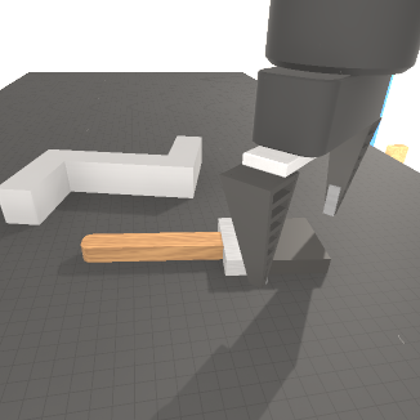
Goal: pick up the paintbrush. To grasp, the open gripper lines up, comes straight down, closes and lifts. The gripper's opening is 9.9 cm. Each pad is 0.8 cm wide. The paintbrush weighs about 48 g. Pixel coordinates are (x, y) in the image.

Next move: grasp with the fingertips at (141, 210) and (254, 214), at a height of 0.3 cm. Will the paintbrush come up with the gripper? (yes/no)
no
